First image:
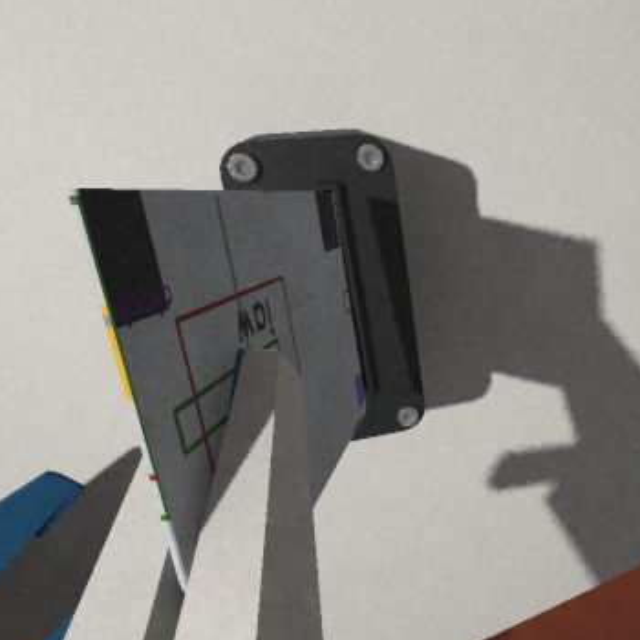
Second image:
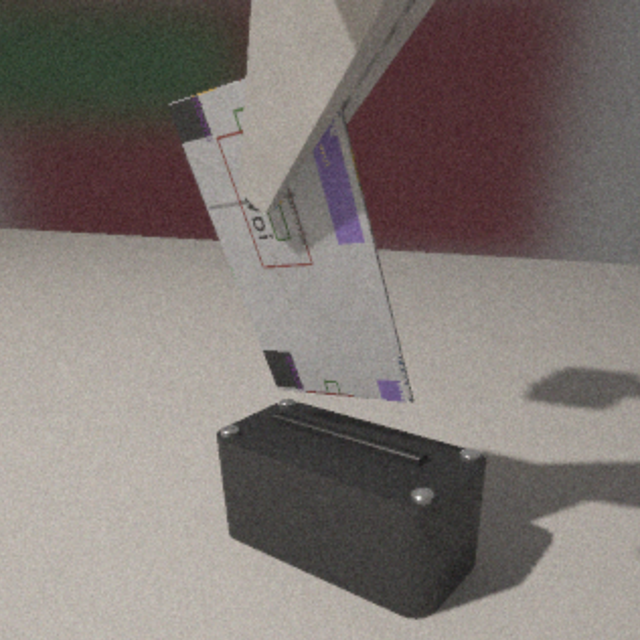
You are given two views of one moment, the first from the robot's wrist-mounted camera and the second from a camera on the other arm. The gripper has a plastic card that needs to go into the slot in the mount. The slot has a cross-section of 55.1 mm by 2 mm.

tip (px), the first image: (349, 307)
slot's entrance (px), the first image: (348, 298)
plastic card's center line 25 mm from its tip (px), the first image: (321, 330)
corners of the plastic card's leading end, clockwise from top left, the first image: (330, 198), (334, 197), (366, 404), (362, 405)
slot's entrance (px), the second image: (344, 432)
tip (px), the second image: (340, 395)
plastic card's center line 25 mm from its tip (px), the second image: (316, 321)
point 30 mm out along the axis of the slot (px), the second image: (343, 340)
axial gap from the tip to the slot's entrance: 12 mm
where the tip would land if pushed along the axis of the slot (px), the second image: (341, 431)
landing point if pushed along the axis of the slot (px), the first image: (347, 292)
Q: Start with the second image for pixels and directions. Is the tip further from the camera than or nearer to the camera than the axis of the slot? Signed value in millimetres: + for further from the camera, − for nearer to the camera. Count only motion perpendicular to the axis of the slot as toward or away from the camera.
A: 1
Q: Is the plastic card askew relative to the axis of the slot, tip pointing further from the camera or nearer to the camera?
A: further
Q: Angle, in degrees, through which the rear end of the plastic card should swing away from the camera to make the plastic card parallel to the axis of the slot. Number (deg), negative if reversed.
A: 6
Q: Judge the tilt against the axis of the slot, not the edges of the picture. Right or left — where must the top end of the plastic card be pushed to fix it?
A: It must be pushed to the right.
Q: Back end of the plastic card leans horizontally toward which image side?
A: Left
